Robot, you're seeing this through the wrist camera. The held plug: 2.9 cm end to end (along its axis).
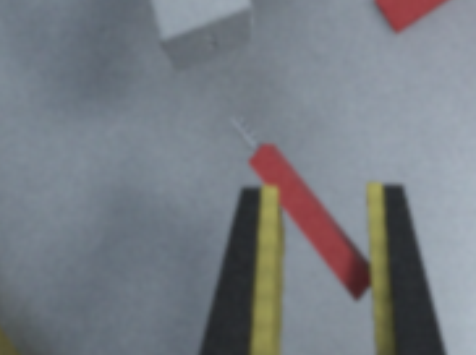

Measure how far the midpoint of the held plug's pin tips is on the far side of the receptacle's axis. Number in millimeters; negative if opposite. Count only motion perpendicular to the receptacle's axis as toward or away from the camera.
1
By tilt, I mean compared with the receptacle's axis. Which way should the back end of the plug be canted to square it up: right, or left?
It should be canted left.
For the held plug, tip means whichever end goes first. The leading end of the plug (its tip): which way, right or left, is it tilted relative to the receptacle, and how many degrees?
Left, 21.8°
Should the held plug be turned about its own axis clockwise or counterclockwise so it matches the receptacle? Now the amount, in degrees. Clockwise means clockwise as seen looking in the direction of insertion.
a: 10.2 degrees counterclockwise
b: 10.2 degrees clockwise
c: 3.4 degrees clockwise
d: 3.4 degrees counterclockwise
b
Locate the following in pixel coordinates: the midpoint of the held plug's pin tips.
(235, 119)
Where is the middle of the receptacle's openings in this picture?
(211, 42)
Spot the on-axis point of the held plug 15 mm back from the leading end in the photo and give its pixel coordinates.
(299, 200)
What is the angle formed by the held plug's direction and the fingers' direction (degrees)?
50.6
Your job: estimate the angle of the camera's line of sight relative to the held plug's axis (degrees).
82.2
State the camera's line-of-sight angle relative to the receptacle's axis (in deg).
75.7
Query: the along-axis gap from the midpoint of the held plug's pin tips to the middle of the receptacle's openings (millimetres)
12
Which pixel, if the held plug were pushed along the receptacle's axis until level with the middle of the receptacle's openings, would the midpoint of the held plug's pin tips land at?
(212, 44)
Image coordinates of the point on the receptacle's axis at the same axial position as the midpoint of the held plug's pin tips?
(234, 118)
